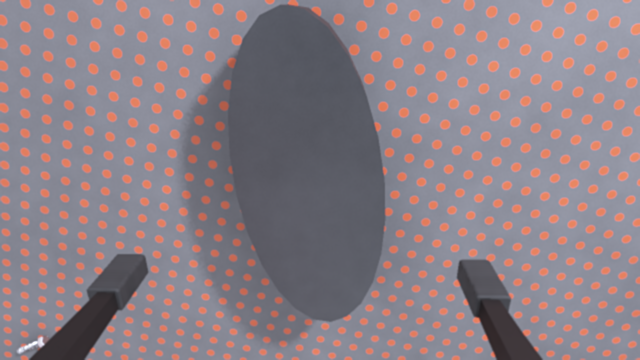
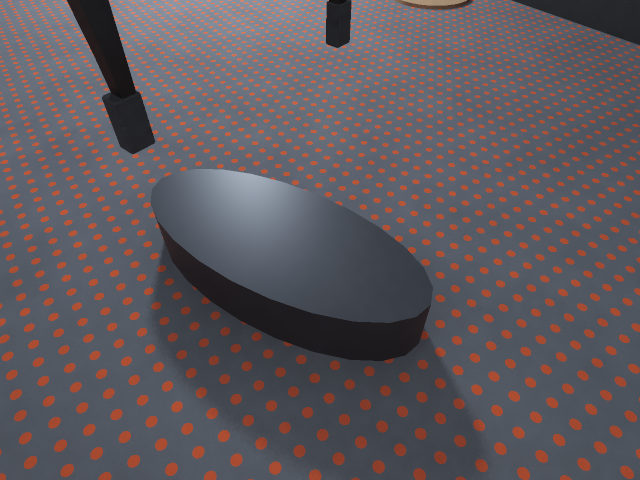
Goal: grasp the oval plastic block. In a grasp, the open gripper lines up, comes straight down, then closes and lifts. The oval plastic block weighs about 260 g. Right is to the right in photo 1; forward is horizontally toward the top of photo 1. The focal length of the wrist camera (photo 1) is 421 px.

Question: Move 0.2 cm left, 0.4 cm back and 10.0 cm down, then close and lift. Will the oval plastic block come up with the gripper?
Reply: Yes

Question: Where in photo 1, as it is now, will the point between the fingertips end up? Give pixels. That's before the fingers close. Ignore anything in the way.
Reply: (311, 163)

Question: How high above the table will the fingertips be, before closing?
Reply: 0.7 cm

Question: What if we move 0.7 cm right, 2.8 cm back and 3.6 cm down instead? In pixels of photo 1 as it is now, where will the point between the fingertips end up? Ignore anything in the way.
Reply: (326, 273)

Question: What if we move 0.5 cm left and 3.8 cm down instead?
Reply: (294, 209)
